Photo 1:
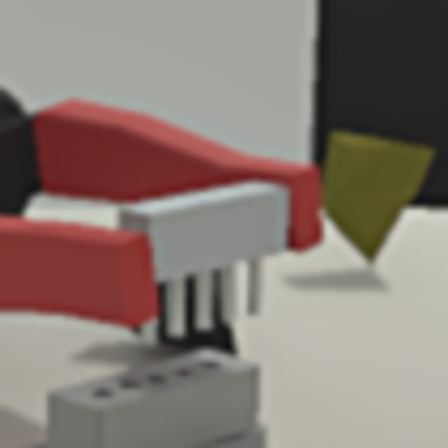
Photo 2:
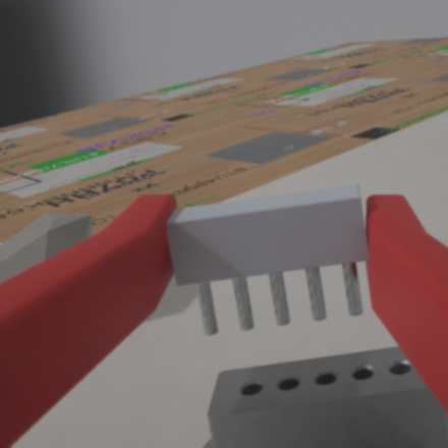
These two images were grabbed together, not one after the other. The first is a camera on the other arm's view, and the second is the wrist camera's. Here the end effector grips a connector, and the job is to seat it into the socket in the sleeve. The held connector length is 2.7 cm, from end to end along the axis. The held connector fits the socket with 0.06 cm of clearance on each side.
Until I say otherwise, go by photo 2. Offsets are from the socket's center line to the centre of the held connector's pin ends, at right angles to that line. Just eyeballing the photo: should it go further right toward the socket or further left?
It should go further right.
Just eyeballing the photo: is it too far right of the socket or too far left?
It's too far left.
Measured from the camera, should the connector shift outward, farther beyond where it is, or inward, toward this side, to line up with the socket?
Inward
